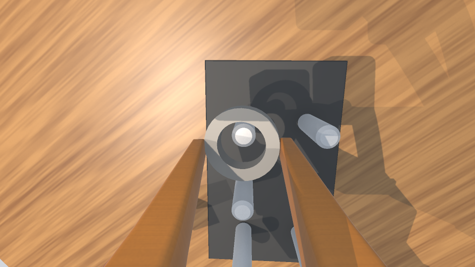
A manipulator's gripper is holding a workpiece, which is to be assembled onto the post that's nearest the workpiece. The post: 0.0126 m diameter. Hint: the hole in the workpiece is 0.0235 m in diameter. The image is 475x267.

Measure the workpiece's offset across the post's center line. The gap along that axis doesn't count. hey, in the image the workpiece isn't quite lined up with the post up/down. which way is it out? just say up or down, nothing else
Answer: down

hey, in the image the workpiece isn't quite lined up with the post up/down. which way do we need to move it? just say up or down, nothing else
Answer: up

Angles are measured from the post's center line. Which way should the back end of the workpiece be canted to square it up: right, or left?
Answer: It should be canted right.
